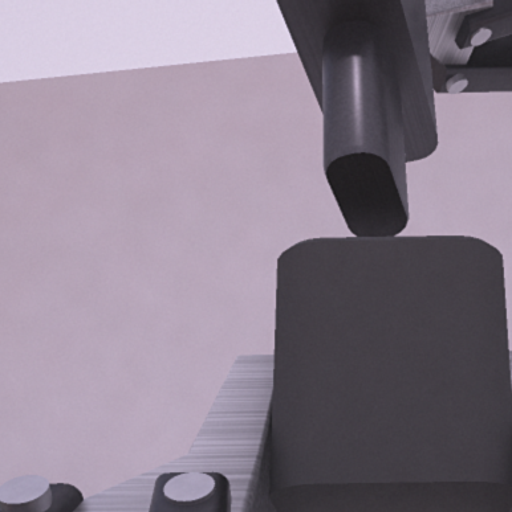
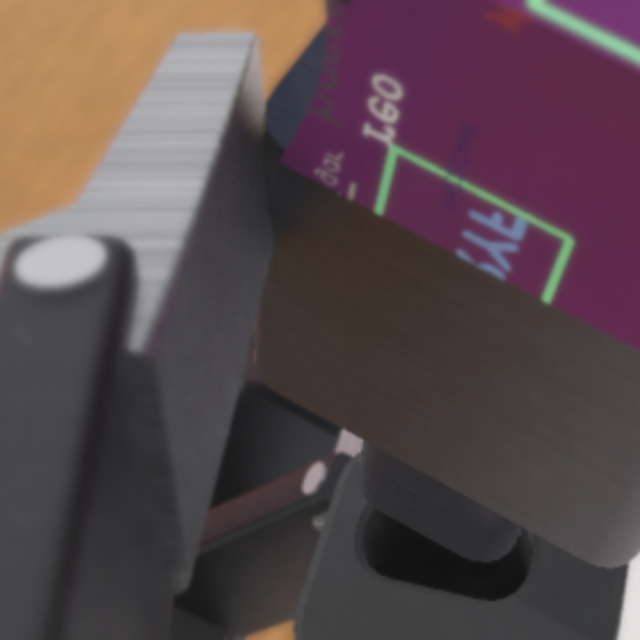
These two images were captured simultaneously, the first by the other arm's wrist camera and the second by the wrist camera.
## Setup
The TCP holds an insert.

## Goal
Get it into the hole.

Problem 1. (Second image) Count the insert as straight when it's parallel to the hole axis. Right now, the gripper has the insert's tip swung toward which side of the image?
Left

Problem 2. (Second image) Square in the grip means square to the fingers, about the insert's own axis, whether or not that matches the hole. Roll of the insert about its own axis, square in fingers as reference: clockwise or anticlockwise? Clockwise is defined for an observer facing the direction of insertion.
clockwise

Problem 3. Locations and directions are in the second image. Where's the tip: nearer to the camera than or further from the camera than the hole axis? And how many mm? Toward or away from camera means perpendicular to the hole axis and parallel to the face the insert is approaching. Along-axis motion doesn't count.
0 mm

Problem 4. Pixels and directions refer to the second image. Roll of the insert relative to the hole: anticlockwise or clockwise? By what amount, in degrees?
13 degrees clockwise

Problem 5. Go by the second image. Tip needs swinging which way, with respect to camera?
Toward the camera.
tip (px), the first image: x=368, y=198
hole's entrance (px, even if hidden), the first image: x=368, y=288
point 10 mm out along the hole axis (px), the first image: x=367, y=220
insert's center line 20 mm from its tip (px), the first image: x=363, y=92
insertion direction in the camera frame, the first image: [0.01, 0.94, -0.34]
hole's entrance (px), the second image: x=446, y=544
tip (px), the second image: x=440, y=499
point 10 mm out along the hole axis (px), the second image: x=442, y=510
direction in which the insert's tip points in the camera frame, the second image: [-0.17, 0.57, 0.80]
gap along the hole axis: 13 mm
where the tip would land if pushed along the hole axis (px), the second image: x=446, y=544
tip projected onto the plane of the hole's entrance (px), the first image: x=368, y=288

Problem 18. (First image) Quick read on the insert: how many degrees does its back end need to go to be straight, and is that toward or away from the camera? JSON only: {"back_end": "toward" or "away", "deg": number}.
{"back_end": "toward", "deg": 9}

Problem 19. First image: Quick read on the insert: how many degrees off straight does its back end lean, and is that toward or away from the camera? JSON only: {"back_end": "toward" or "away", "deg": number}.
{"back_end": "away", "deg": 9}
